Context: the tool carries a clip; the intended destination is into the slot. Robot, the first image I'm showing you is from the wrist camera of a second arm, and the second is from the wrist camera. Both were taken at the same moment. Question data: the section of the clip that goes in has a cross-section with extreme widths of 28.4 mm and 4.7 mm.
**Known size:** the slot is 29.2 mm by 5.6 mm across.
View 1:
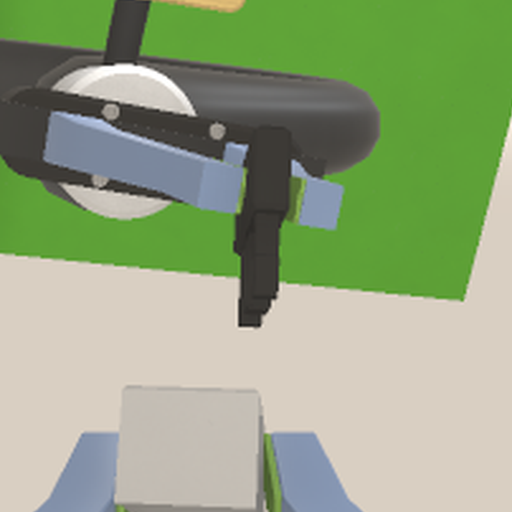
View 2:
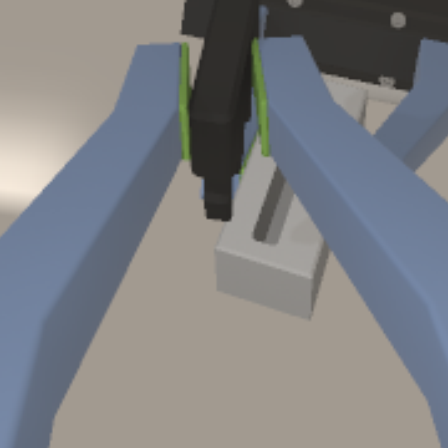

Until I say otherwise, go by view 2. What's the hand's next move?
Roll the clip 9° clockwise, as seen from its tail end. Move the clip 11 mm to the right and 12 mm further from the camera. Then push it straight in.
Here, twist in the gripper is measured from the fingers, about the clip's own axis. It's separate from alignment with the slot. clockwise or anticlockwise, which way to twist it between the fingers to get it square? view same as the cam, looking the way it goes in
anticlockwise
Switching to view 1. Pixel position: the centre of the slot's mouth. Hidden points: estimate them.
[212, 422]
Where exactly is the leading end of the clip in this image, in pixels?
[256, 312]
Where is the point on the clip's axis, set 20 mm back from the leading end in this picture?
[260, 217]
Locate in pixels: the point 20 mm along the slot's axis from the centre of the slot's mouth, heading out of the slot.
[217, 314]
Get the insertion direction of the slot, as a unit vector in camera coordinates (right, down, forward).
[-0.05, 0.96, -0.29]
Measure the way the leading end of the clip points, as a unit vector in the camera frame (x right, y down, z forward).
[-0.05, 0.96, -0.27]
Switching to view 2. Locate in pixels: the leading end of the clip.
[229, 162]
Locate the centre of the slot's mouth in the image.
[283, 184]
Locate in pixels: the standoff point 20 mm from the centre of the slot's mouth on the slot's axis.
[284, 126]
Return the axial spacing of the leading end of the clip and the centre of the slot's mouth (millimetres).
25 mm
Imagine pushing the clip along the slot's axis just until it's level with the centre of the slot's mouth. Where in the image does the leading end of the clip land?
[232, 233]
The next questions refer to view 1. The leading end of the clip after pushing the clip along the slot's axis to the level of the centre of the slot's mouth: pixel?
[252, 437]
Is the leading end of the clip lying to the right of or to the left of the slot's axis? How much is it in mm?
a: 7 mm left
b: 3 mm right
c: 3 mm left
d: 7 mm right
d
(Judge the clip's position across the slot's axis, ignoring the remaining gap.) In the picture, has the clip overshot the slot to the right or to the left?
It has overshot to the right.
